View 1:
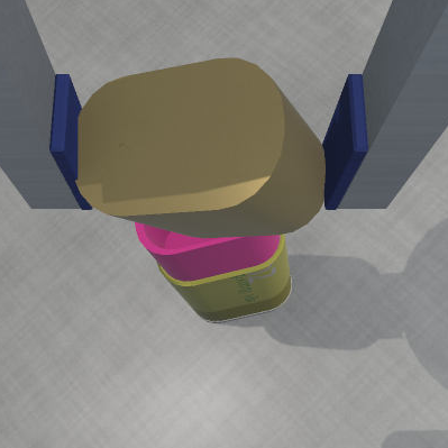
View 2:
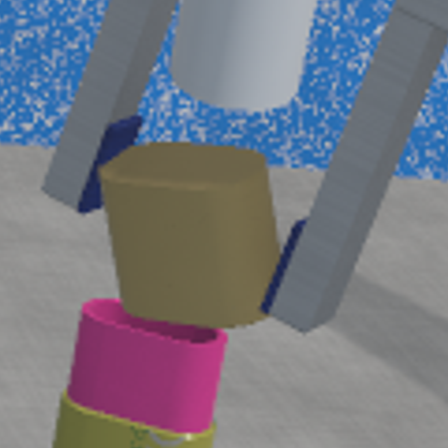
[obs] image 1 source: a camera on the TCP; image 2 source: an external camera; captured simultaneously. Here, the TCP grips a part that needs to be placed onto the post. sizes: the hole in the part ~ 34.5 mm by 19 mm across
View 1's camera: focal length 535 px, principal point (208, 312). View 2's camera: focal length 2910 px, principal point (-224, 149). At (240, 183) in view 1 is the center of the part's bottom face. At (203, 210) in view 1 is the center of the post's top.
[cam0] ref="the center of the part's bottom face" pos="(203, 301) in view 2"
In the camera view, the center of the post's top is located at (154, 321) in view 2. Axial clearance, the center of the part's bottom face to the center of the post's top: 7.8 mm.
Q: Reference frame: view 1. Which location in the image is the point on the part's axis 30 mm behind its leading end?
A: (179, 147)
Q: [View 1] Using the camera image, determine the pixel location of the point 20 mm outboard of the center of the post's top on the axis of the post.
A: (183, 168)
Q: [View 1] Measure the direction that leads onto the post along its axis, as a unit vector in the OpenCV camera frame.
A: [0.19, 0.24, 0.95]
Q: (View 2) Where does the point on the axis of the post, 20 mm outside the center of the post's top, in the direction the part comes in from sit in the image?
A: (169, 239)
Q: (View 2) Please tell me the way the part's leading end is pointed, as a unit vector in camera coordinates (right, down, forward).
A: [0.20, 0.92, 0.34]
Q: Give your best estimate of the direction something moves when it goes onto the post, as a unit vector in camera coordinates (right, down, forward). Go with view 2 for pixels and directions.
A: [-0.13, 0.95, 0.29]
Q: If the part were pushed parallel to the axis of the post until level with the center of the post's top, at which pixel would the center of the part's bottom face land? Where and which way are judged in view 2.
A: (197, 333)
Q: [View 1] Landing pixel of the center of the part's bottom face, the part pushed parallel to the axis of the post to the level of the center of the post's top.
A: (245, 198)
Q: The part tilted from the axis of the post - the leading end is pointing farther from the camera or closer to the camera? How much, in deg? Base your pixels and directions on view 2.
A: farther, 8 deg
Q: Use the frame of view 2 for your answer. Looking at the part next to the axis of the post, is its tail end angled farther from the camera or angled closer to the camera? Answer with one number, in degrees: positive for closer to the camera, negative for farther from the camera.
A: 8
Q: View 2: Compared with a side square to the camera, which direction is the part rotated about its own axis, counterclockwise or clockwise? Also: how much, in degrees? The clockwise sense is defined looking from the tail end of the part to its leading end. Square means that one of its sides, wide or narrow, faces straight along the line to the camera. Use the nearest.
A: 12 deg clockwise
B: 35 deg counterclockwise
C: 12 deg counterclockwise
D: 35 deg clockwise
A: D
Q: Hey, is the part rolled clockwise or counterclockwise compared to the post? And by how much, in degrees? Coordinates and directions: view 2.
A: clockwise, 16 deg
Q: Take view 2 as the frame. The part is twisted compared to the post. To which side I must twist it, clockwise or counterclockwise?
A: Counterclockwise
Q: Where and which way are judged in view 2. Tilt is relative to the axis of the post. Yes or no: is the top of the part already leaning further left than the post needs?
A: yes
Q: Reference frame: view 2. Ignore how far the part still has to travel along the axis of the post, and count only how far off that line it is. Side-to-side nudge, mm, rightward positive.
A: -10.1 mm
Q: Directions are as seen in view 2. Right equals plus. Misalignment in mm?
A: 10.1 mm
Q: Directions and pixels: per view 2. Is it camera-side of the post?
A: Yes.
